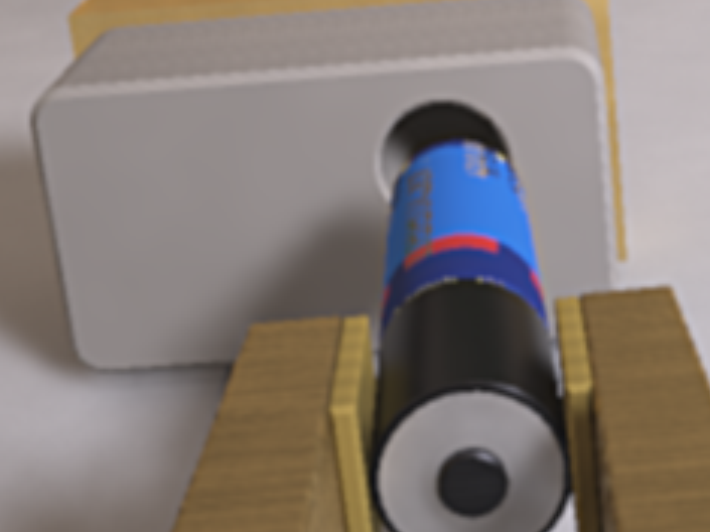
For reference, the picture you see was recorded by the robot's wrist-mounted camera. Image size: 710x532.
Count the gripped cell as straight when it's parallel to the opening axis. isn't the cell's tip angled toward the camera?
no
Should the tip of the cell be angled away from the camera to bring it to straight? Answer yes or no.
no
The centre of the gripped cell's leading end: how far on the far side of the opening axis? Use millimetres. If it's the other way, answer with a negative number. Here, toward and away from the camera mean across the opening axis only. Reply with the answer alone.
-2.5
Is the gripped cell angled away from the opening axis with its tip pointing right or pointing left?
Left
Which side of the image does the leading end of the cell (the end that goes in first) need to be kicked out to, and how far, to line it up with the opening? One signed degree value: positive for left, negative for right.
-3.2°
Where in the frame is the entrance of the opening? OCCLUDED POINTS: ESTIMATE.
[443, 164]
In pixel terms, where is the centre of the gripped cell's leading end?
[457, 204]
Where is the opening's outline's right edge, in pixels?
[506, 171]
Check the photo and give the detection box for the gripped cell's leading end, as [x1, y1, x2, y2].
[390, 139, 524, 267]
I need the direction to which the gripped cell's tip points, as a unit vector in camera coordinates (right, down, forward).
[-0.06, -0.18, 0.98]
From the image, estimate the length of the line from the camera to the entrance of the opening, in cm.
20.6 cm
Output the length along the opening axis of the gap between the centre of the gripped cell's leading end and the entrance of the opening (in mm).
18.4 mm
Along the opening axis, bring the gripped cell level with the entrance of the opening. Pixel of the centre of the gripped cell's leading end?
[463, 151]
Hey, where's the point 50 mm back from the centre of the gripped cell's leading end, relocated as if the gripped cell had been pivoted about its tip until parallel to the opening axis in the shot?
[435, 419]
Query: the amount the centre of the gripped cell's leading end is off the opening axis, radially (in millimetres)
3.7 mm
